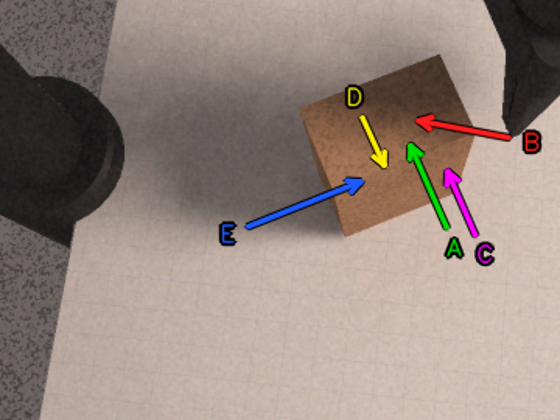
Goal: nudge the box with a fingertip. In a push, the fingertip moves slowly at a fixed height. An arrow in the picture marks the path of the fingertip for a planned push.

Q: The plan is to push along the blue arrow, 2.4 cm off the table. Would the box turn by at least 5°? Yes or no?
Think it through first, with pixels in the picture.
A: The push goes from [247, 226] to [360, 181].
In the picture, it goes mostly right.
The center of mass is at [387, 155]. Projected to the push's height, it's at [387, 171].
The push's line passes through the center of mass.
Pushing right, through the center of mass, slides it with almost no turn.
Answer: No
